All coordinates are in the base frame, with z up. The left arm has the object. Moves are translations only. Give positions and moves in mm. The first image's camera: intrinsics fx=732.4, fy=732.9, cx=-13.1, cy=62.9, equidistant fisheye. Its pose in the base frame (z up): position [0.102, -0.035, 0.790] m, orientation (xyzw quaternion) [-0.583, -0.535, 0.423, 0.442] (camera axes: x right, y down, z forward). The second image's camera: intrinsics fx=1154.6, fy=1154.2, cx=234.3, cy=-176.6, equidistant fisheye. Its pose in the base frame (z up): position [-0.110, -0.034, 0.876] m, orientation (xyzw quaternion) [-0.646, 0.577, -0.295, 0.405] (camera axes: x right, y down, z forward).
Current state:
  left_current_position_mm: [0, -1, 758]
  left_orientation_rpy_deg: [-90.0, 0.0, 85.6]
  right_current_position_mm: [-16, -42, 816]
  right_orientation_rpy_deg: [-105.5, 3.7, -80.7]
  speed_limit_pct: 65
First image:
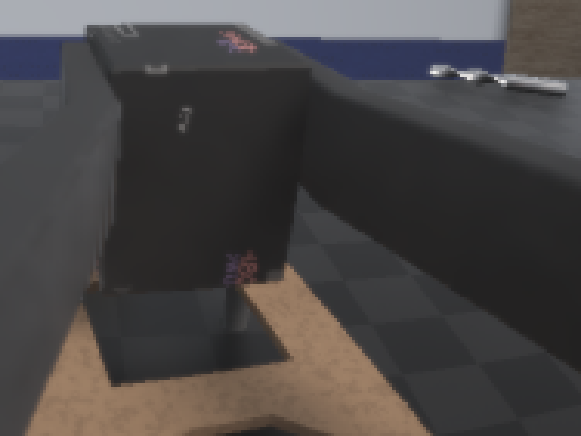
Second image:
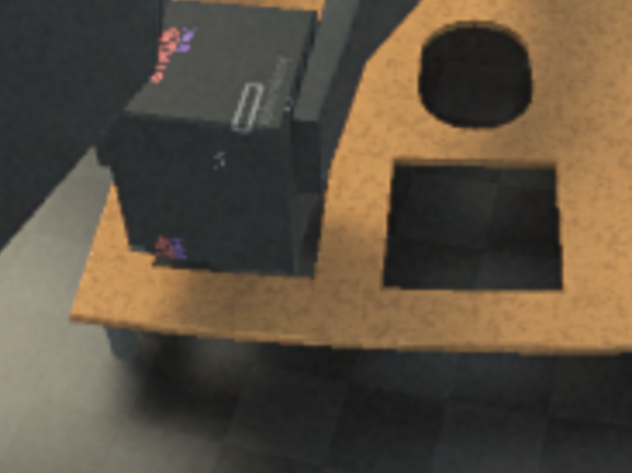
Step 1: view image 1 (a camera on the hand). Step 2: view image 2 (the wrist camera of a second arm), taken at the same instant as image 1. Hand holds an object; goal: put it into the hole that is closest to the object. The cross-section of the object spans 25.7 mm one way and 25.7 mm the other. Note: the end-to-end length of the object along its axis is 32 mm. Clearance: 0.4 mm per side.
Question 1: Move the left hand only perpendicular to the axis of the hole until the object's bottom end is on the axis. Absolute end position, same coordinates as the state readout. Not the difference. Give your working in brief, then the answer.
Now at [0, -1, 758]
Move by [6, 0, 0]
x: 0 + 6 = 6
y: -1 + 0 = -1
z: 758 + 0 = 758
=> [6, -1, 758]

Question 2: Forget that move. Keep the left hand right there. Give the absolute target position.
[0, -1, 758]
